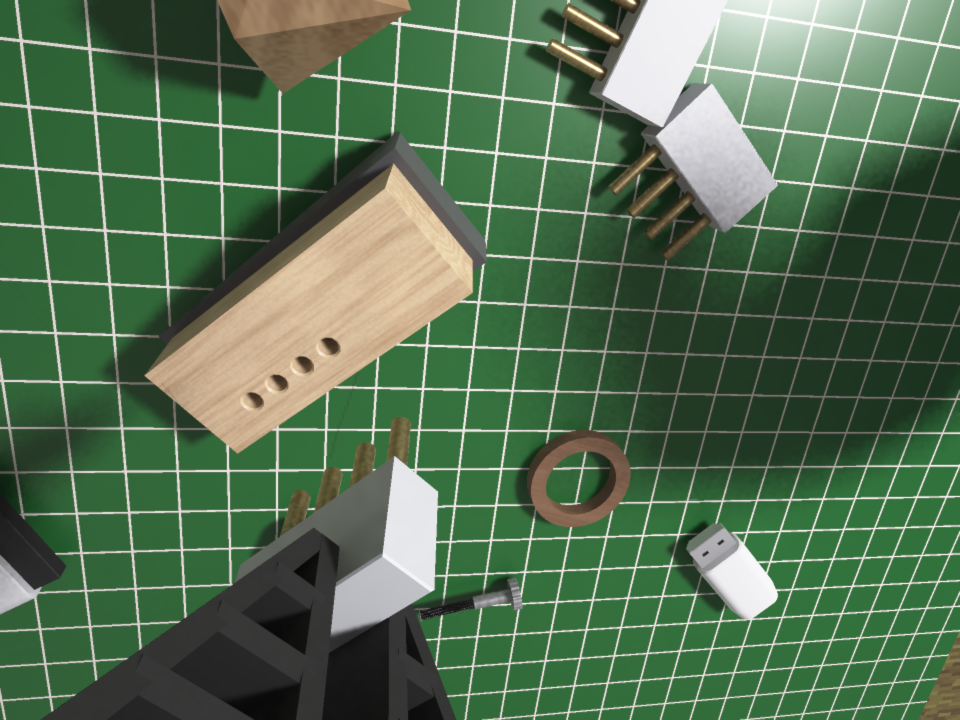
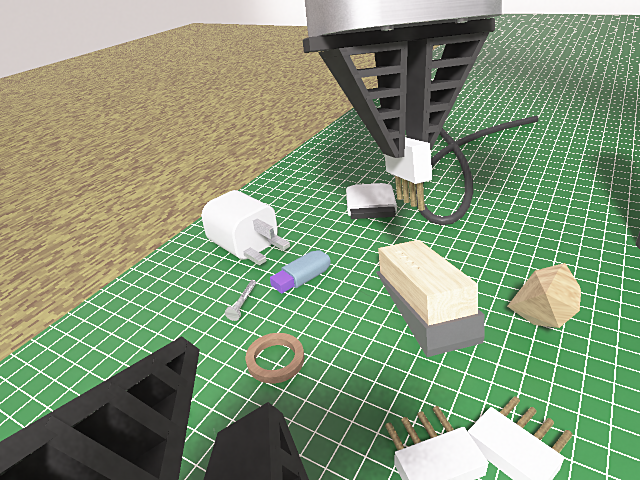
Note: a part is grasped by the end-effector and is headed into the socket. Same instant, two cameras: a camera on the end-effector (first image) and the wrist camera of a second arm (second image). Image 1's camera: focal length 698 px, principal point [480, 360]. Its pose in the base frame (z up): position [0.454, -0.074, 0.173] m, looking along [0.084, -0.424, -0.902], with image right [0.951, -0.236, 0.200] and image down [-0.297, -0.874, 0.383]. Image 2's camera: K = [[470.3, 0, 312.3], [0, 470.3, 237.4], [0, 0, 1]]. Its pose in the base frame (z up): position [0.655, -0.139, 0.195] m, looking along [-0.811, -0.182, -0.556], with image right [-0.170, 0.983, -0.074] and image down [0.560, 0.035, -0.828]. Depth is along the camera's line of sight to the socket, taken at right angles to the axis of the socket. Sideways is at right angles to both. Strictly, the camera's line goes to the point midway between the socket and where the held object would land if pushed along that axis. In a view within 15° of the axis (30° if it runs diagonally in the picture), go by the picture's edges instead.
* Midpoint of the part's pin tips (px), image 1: [349, 461]
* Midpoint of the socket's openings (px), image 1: [289, 375]
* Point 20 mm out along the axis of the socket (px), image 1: [267, 428]
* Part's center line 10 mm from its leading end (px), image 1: [341, 504]
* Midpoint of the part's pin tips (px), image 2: [410, 203]
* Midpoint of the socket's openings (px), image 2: [406, 260]
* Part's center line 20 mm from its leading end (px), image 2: [407, 166]
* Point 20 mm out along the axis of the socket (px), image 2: [404, 228]
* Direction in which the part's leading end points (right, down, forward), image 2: [0.15, 0.92, 0.35]
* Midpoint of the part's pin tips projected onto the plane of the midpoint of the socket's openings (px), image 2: [414, 276]
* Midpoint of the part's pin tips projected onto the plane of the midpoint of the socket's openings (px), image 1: [378, 338]
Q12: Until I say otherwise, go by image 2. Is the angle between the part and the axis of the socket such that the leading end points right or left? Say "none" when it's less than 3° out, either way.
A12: none
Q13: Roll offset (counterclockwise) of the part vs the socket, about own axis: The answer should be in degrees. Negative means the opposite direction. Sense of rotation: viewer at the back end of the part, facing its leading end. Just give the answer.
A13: +4
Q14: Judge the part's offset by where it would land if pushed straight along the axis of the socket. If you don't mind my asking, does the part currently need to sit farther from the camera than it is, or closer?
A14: farther
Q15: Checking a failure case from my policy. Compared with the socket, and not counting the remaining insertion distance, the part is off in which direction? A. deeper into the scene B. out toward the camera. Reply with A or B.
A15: B
